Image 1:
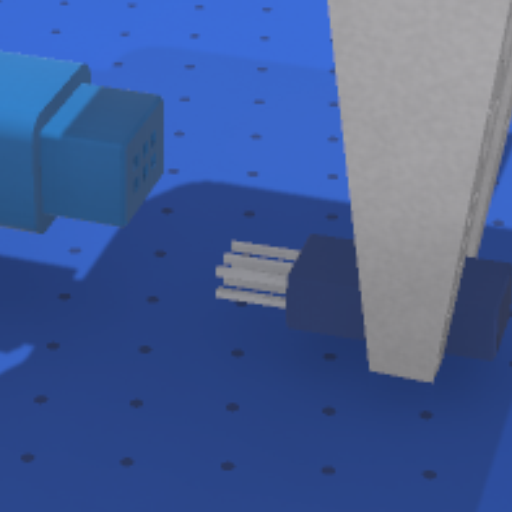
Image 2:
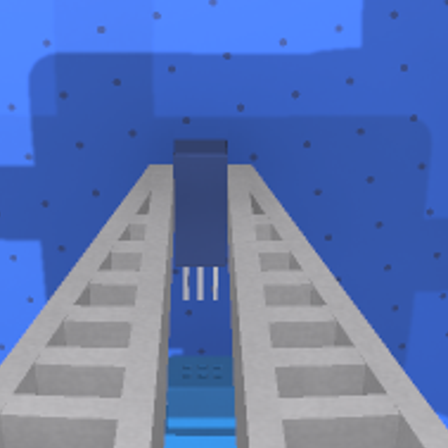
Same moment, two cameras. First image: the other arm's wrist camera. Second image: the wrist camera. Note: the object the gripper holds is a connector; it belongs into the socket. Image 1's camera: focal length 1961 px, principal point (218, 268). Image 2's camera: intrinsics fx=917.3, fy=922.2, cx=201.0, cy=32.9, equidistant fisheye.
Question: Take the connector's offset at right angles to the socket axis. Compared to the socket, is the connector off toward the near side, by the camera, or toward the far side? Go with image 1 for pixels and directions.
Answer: Toward the far side, 6.2 mm.
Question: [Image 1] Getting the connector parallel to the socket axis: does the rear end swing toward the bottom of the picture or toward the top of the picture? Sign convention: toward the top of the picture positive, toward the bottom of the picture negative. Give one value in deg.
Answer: -1
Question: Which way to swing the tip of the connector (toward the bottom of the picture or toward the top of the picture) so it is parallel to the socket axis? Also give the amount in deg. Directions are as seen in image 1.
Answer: 1 degree up
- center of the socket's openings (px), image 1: (145, 161)
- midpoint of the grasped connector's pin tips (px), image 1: (224, 268)
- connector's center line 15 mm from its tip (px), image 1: (367, 290)
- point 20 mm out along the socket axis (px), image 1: (339, 192)
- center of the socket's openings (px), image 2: (202, 371)
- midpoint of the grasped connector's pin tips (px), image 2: (200, 294)
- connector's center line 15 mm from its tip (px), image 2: (200, 221)
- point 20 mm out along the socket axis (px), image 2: (202, 272)
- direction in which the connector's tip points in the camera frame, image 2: [0.00, 0.95, 0.32]
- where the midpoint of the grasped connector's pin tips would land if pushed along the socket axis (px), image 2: (200, 333)
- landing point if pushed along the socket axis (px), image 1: (147, 255)
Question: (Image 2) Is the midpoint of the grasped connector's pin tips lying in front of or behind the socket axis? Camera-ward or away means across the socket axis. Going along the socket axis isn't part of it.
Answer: behind
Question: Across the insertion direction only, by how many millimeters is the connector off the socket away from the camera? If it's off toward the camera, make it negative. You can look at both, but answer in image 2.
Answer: +11.2 mm
